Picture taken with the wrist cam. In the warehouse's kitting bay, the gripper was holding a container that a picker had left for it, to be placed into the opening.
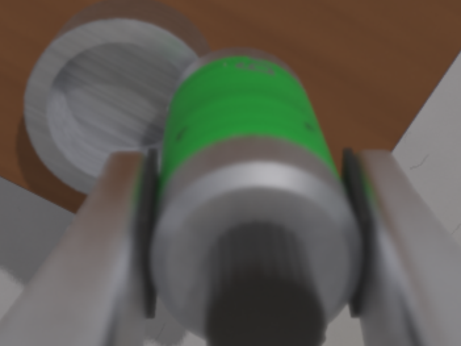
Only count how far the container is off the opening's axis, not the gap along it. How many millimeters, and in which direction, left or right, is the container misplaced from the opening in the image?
22 mm, right

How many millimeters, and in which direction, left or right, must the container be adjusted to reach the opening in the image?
22 mm, left

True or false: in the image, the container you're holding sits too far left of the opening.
False

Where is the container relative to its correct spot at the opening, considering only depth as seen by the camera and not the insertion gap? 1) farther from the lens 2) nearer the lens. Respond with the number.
2

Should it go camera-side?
No.
